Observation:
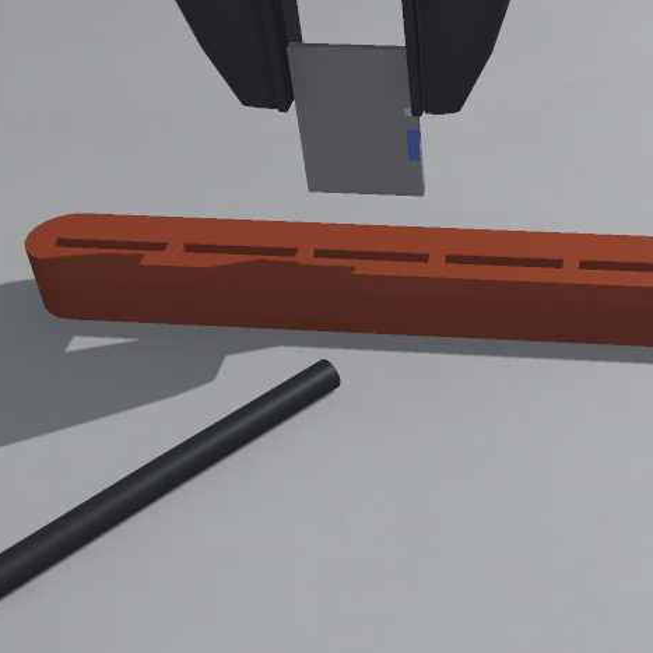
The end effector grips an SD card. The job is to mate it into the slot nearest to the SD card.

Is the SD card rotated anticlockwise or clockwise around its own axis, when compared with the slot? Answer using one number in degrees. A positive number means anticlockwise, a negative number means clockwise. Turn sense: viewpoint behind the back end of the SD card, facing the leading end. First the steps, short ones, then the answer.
Across its leading end, its midline runs from (309, 189) to (424, 194)
Matched to the slot, that would run from (309, 189) to (424, 194)
So it's rolled about 0°
Final answer: 0

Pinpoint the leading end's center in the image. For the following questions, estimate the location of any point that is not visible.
(367, 192)

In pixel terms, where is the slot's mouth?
(369, 255)

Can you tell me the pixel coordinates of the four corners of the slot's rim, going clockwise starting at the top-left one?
(313, 248), (429, 253), (426, 262), (310, 257)

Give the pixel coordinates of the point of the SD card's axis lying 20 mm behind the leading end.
(356, 103)

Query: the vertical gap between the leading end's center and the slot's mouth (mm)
15.5

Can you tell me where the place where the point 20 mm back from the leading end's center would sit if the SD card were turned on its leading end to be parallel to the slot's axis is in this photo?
(356, 103)

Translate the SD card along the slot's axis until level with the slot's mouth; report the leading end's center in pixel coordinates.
(374, 254)

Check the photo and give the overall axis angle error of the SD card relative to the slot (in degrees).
0
